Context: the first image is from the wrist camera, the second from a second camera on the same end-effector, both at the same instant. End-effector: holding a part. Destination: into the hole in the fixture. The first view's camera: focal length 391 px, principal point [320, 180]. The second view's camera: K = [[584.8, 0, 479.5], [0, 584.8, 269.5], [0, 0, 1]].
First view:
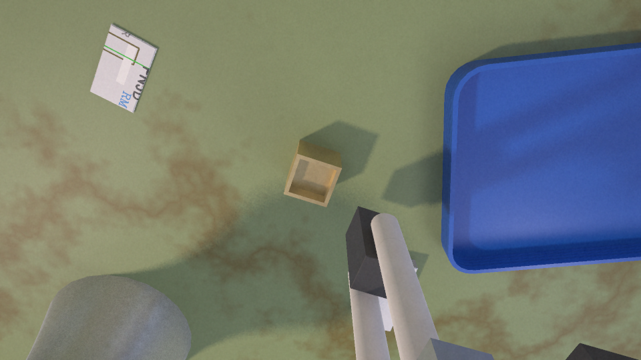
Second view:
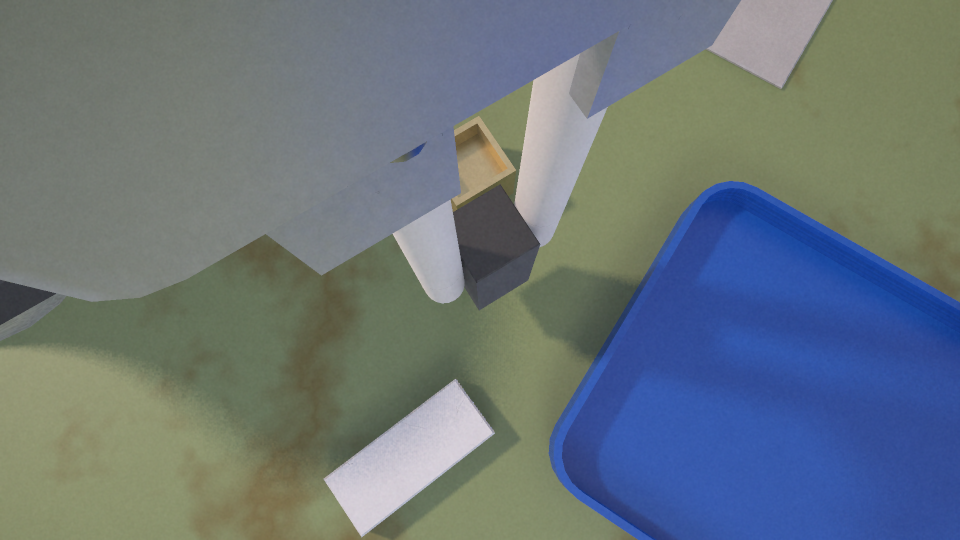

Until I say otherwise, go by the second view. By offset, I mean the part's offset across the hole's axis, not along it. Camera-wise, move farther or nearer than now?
Farther

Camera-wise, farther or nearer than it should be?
Nearer

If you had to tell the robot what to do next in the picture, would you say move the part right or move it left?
I'd say move it left.

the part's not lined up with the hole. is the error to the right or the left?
to the right

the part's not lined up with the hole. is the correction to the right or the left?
to the left
